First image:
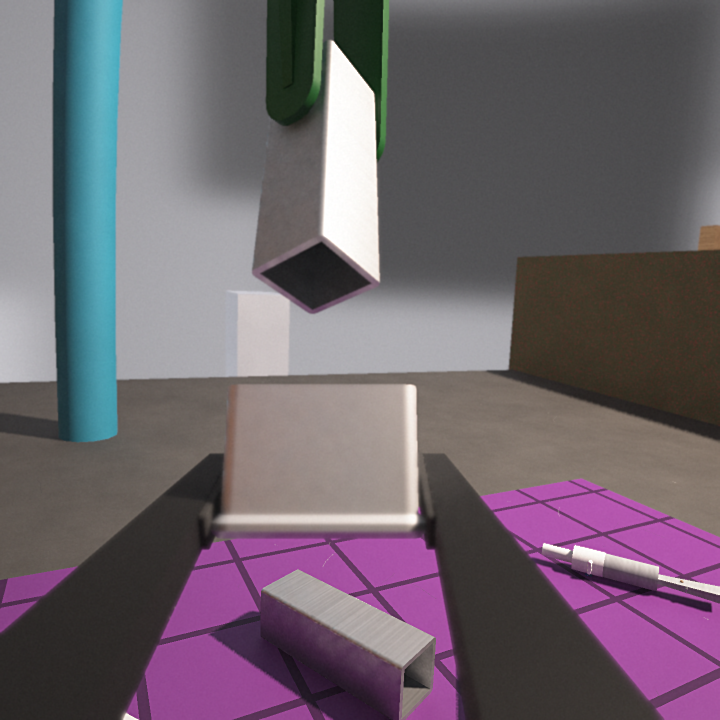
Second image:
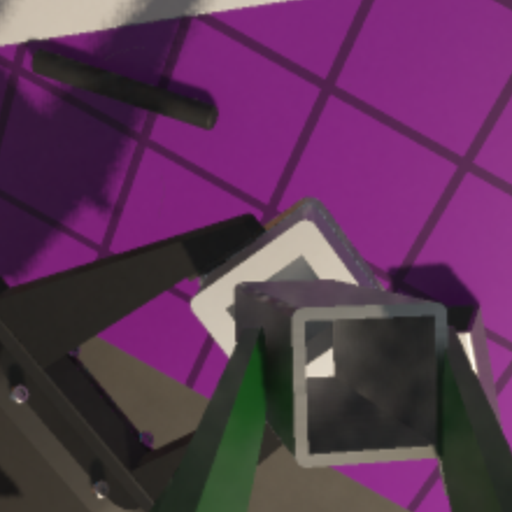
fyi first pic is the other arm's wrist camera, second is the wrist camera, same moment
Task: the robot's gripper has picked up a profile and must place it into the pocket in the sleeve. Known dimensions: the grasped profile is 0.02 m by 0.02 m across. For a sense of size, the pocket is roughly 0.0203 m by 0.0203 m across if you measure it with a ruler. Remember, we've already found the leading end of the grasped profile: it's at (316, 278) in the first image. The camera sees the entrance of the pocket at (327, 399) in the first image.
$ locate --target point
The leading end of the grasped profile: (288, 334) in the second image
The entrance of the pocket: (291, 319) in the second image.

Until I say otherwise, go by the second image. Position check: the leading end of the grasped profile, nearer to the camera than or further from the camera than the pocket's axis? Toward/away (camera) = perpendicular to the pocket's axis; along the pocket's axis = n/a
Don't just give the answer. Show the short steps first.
The second image: tip at (288, 334), pocket at (291, 319)
The first image: tip at (316, 278), pocket at (327, 399)
Let g be the gap along the axis, d the offset away from the second image's camera, and s the offset to the right in the second image
s ≈ 0.0 mm
In the second image it looks 2.8 mm out along the axis: 0.27 g + 0.96 d = 2.8
In the first image it looks 25.4 mm out along the axis: 0.99 g + 0.12 d - 0.09 s = 25.4
Solving: g = 26.2 mm, d = -4.5 mm
Answer: Nearer
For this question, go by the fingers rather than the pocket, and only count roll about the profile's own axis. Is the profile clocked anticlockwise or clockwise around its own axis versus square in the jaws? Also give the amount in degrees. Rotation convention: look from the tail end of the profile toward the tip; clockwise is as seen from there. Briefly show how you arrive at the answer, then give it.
Across its tip, its midline runs from (287, 280) to (290, 386)
Square in the fingers, that would run from (288, 280) to (289, 386)
So it's rolled about 1° anticlockwise
Answer: Anticlockwise, 1°
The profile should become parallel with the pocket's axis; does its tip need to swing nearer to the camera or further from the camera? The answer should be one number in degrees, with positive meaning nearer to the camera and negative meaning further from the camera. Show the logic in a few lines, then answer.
Tip at (288, 334)
50 mm back along its center line: (348, 370)
If it were straight, that would be at (268, 434)
The difference has a component of 73.7 px nearer to the camera
At about 6.79 px/mm, that's 73.7 / 6.79 = 10.9 mm
Its tail end leans asin(10.9 / 50) = 13° that way, so its tip points further from the camera
Answer: 13
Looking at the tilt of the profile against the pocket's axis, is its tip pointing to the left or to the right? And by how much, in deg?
Left, 11°
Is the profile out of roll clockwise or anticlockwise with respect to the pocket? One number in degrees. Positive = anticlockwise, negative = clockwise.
-36
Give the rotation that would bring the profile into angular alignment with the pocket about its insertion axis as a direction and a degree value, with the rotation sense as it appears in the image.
anticlockwise 36 deg
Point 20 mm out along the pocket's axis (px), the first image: (329, 301)
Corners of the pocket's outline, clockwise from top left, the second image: (225, 309), (302, 254), (358, 330), (282, 382)
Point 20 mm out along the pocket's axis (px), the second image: (286, 346)
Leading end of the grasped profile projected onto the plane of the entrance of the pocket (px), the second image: (295, 299)
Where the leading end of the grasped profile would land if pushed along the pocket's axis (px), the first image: (313, 401)
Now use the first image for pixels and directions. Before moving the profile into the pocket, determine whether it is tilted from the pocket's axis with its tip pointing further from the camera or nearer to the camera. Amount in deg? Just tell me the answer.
Nearer, 16°
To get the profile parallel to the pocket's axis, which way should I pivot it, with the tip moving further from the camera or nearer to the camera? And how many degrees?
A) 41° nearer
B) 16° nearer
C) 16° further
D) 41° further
C
